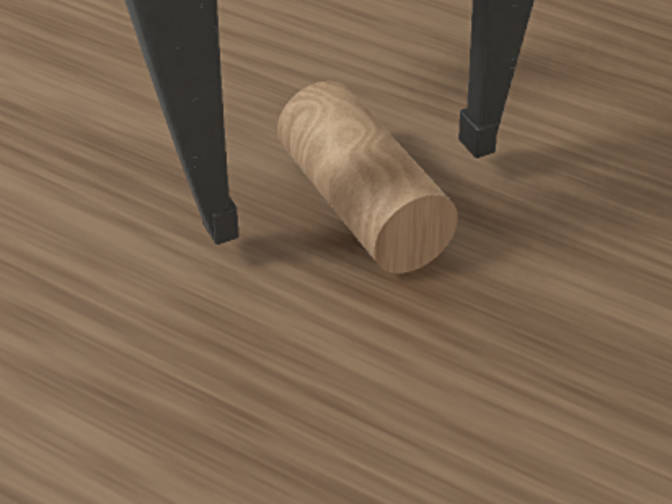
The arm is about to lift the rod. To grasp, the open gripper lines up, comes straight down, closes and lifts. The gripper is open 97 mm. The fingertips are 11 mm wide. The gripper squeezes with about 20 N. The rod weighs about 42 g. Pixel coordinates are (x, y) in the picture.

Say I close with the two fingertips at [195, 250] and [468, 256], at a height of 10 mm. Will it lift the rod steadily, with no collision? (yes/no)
no
